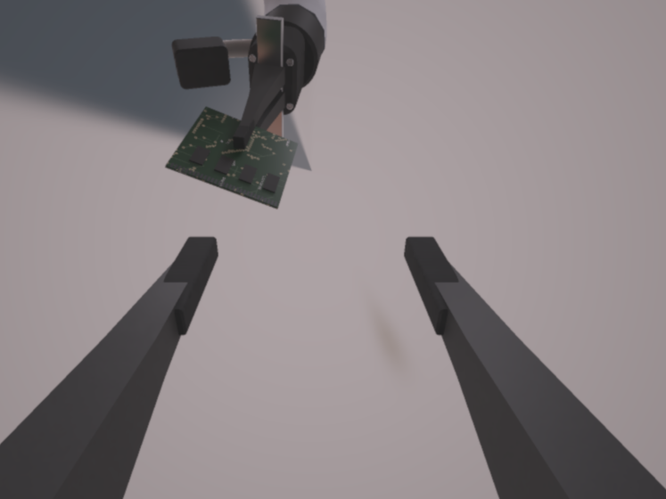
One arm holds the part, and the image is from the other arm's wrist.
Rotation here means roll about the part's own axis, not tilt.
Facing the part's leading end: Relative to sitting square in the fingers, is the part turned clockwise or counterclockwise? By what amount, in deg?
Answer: 17° clockwise
